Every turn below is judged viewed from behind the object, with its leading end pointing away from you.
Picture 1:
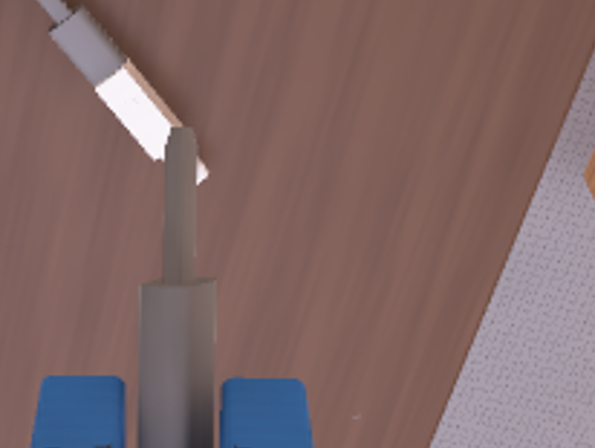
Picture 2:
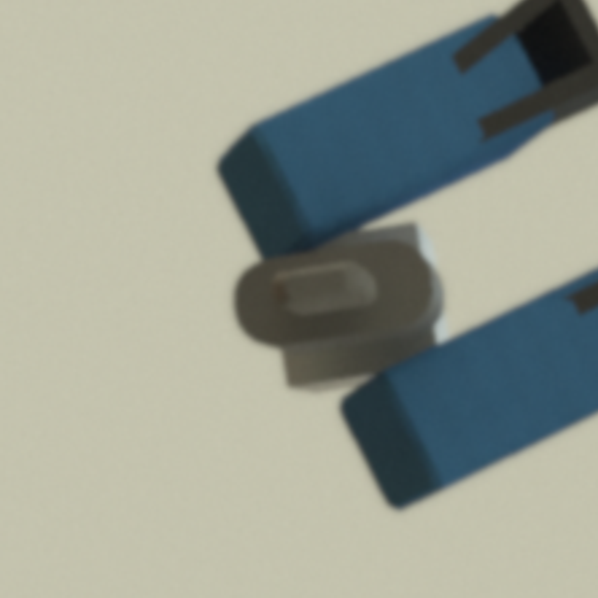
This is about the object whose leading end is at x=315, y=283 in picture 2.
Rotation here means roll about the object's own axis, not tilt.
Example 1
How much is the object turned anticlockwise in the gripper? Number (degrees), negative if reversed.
18
